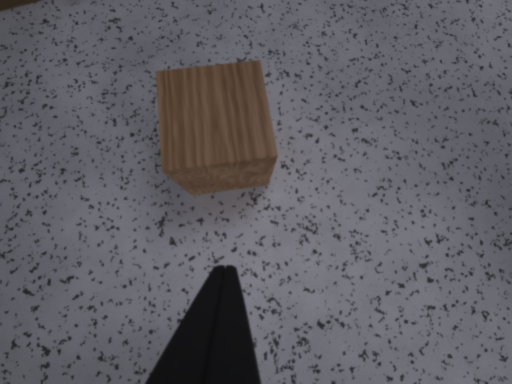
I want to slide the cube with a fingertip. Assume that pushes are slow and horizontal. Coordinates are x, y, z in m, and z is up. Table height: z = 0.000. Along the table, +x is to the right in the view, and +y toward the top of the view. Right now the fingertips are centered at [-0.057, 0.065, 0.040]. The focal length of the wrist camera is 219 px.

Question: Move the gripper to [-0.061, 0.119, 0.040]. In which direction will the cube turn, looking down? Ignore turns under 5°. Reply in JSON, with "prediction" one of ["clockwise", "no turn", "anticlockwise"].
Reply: {"prediction": "no turn"}

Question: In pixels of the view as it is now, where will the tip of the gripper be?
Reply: [219, 146]

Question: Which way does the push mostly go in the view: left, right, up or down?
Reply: up

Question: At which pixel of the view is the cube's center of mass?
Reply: [221, 137]

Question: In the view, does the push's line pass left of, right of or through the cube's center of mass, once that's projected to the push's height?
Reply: Through it

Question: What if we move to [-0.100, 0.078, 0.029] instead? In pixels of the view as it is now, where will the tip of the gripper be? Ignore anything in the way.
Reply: [136, 236]

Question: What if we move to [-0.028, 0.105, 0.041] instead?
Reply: [293, 176]

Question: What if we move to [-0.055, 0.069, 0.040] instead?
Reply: [229, 258]

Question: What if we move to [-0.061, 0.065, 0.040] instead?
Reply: [215, 270]

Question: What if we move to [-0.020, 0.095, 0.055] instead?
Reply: [321, 188]

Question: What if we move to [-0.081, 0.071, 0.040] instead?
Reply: [168, 255]
